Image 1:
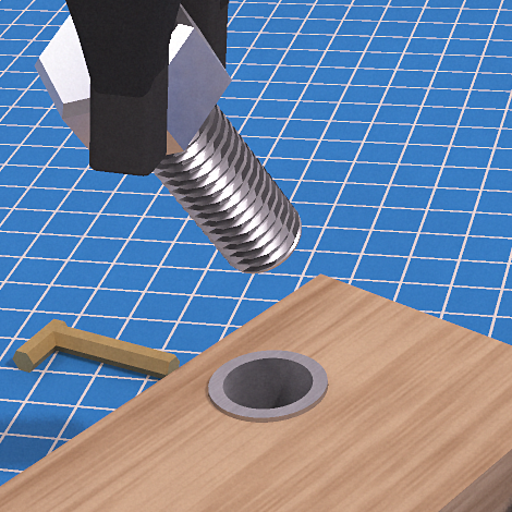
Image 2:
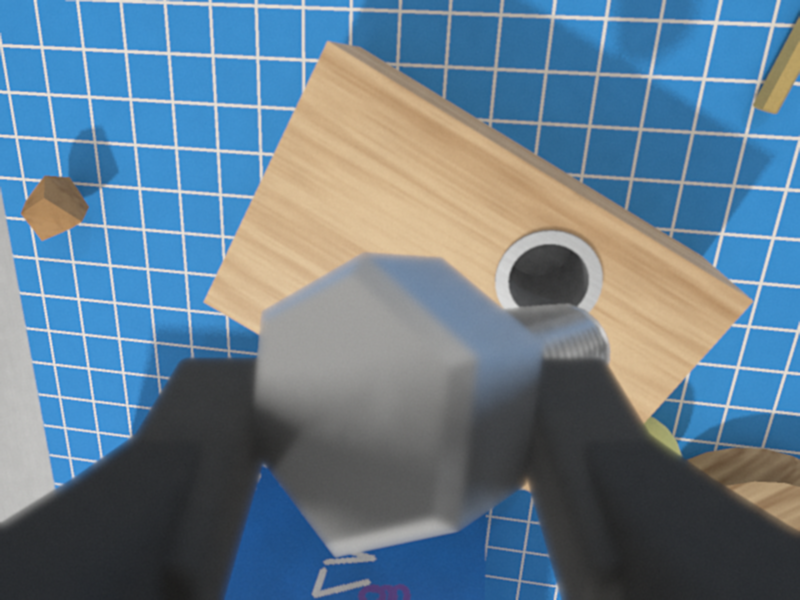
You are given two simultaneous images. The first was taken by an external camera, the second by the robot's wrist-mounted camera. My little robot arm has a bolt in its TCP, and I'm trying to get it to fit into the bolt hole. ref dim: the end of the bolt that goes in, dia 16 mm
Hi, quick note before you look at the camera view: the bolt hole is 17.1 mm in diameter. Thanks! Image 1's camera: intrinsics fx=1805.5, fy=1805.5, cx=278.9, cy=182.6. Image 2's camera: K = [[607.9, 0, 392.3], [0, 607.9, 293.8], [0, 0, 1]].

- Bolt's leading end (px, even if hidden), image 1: [264, 238]
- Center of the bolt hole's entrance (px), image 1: [267, 383]
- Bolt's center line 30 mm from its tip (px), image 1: [190, 145]
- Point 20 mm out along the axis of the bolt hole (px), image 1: [259, 292]
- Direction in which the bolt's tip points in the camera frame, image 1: [0.41, 0.55, 0.73]
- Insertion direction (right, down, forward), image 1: [0.07, 0.88, 0.46]
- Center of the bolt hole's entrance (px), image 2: [548, 281]
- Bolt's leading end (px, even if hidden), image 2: [564, 350]
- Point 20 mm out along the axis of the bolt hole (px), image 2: [557, 316]
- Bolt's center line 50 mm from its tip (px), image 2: [396, 395]
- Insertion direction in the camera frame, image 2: [0.15, -0.34, 0.93]
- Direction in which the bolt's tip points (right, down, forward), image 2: [0.58, -0.02, 0.82]
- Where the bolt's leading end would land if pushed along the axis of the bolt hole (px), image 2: [548, 289]
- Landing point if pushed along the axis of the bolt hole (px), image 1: [276, 382]

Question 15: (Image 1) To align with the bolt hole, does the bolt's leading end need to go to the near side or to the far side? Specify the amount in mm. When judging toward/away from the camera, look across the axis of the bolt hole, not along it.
Far side, 0.2 mm

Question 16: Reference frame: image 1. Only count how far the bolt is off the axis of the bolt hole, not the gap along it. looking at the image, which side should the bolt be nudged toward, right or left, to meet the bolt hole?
left

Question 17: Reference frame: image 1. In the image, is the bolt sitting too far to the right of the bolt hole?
Yes

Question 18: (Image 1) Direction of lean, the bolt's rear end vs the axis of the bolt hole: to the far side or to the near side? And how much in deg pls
Near side, 23.7°

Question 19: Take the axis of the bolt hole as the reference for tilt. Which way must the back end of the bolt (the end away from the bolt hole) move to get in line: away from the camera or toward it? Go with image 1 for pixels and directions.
Away from the camera

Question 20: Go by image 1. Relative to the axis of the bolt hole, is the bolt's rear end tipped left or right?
Left

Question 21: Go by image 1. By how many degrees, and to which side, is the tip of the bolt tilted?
21.7° to the right
